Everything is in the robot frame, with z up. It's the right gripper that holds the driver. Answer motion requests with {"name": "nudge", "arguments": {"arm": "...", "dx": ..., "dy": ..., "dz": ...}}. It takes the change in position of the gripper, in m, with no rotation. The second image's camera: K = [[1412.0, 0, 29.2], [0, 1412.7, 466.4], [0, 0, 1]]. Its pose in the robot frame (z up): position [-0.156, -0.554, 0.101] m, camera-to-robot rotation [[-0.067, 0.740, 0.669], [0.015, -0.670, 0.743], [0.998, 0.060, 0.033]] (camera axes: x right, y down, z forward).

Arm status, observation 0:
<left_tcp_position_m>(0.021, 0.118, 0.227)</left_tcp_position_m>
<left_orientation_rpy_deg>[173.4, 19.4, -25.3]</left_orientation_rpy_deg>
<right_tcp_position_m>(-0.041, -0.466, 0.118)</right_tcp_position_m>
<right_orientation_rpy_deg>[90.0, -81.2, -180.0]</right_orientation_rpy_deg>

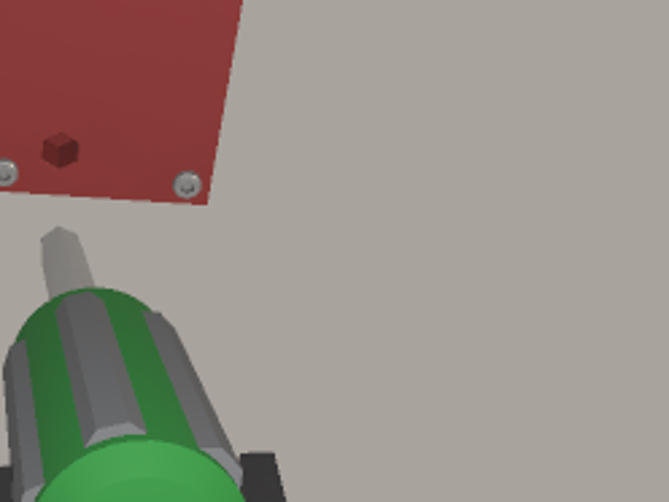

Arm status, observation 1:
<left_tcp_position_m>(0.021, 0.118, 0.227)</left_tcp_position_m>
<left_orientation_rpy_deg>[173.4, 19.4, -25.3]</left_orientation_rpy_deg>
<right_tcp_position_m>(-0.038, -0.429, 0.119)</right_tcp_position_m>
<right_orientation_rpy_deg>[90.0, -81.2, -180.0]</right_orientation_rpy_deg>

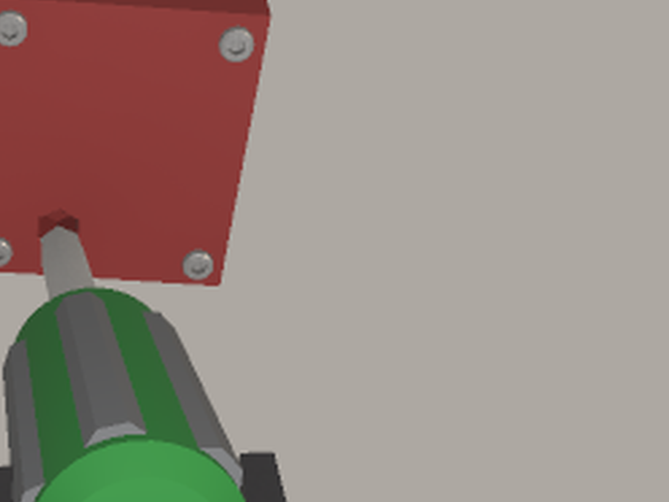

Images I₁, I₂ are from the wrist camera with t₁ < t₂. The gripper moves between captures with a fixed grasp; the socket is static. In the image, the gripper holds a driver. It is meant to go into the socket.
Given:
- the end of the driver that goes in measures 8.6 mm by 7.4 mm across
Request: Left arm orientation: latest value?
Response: [173.4, 19.4, -25.3]

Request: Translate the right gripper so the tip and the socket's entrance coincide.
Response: {"name": "nudge", "arguments": {"arm": "right", "dx": -0.001, "dy": 0.004, "dz": 0.000}}
